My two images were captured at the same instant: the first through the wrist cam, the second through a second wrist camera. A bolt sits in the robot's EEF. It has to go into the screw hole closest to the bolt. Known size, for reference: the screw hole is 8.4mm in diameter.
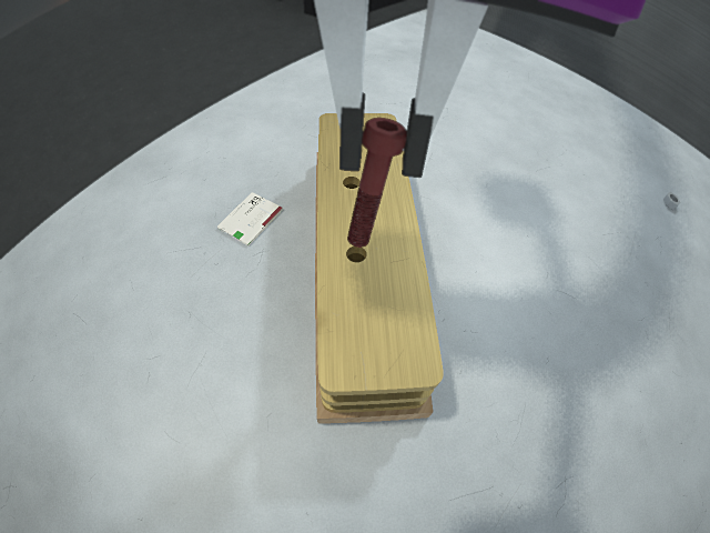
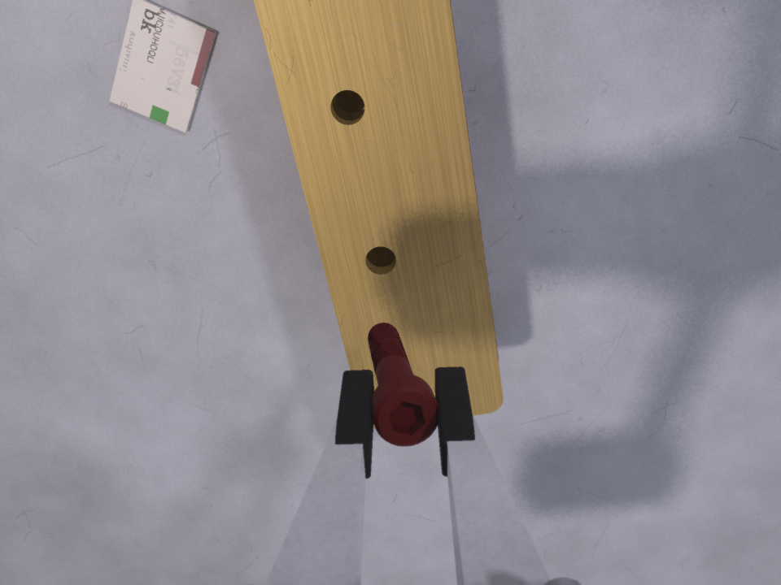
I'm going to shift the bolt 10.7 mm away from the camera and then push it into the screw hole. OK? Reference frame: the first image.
No. Swing the bolt's rear end 8° left and 10° towards the camera, pivoting on its tip. Then make that move, and slide it straight in.

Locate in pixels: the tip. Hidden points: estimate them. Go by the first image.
(357, 240)

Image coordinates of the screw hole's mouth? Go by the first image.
(356, 254)

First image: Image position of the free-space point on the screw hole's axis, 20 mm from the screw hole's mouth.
(358, 222)

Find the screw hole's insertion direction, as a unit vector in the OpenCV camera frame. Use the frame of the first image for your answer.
[-0.04, 0.56, 0.83]

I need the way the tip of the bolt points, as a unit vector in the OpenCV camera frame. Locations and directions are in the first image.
[-0.18, 0.68, 0.71]

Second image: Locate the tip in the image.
(383, 336)

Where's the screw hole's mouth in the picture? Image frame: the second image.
(380, 260)

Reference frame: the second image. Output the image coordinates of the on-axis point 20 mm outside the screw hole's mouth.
(378, 293)

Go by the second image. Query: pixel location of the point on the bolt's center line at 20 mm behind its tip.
(392, 367)

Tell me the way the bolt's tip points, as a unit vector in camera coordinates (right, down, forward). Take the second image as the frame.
[-0.11, -0.27, 0.96]

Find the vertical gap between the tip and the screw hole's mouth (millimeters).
23.0

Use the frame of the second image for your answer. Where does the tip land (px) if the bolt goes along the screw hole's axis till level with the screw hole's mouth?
(384, 295)

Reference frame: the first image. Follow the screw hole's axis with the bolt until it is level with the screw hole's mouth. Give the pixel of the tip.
(355, 276)

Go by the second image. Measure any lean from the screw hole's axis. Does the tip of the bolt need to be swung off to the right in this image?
Yes.

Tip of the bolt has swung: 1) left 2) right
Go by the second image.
1

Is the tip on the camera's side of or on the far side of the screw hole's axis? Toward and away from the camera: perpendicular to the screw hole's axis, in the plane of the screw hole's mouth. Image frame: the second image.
Far side

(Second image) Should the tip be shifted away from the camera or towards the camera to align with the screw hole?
Towards
